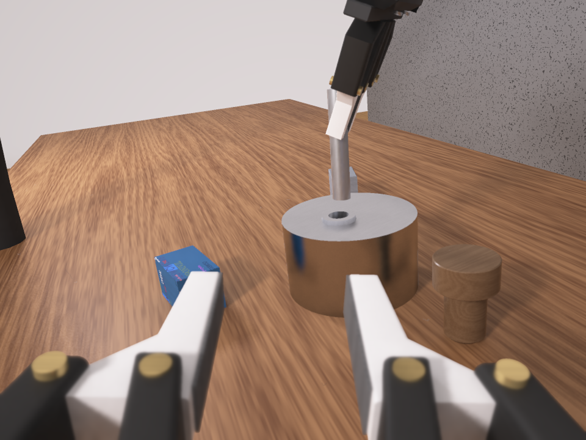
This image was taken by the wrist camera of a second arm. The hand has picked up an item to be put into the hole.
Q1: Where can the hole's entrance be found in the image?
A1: (338, 214)
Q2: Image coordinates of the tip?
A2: (341, 198)
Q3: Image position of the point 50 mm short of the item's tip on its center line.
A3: (337, 111)
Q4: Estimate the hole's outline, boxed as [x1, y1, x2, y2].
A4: [328, 211, 348, 218]
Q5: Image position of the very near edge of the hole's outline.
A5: (338, 218)
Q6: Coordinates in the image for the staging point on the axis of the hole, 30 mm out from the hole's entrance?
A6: (335, 167)
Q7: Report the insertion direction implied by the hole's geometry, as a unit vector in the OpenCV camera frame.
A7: [0.10, 0.93, 0.36]
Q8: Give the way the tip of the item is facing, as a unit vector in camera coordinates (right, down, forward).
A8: [0.08, 0.95, 0.29]
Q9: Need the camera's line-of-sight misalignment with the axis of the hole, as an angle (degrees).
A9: 69°
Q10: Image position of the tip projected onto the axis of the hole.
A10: (337, 194)
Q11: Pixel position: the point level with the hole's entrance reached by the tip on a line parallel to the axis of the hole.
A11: (343, 218)
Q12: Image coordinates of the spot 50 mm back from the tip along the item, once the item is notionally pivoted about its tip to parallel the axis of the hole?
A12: (335, 112)
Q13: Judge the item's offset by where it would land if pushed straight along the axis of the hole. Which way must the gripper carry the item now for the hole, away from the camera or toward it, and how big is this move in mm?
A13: Away from the camera, 7 mm.
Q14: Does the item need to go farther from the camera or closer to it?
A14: Farther from the camera, by 7 mm.
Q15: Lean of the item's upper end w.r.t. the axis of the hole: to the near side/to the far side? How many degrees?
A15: far side, 4°
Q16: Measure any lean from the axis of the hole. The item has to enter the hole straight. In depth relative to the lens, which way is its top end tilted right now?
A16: Away from the lens
